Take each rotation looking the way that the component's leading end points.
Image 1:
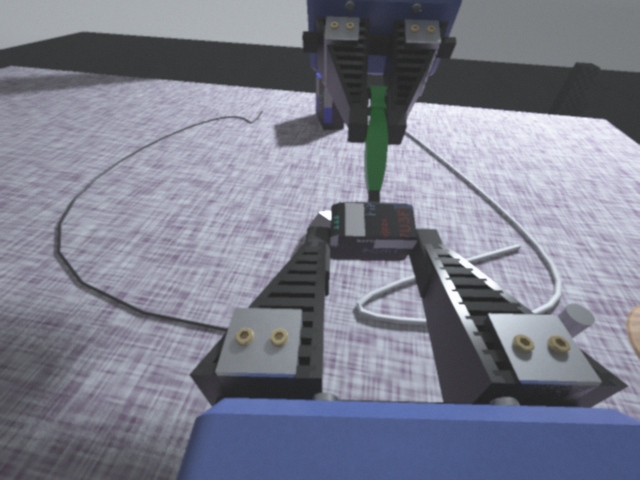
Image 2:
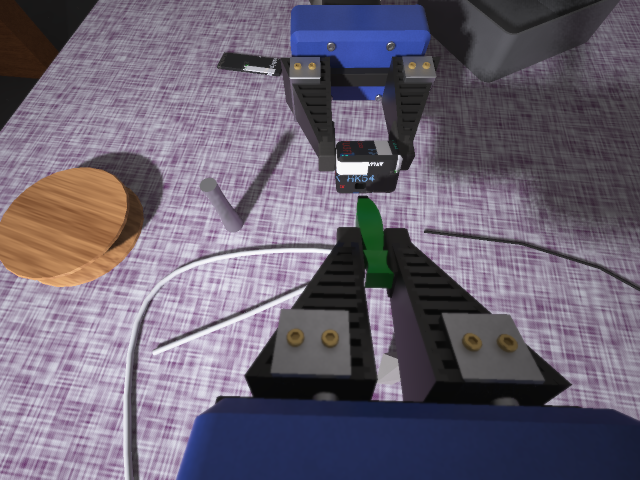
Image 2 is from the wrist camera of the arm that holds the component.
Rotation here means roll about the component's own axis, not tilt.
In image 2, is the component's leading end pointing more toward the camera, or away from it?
away
